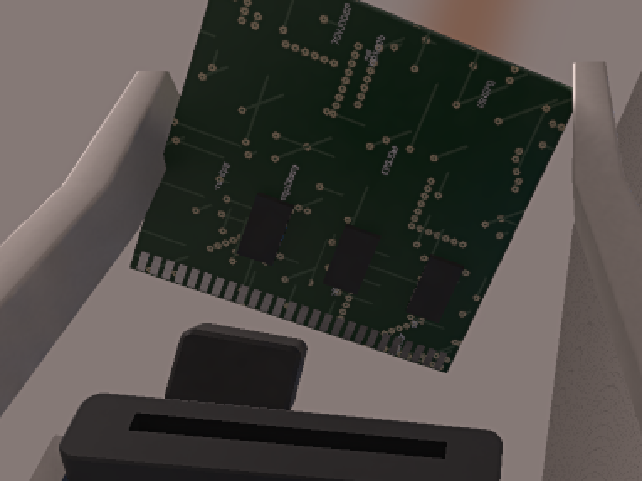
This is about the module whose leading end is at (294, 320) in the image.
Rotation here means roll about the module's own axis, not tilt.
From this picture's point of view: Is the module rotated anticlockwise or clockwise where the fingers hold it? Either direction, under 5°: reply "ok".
ok
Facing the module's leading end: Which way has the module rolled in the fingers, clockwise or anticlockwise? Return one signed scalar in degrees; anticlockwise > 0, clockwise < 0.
-3
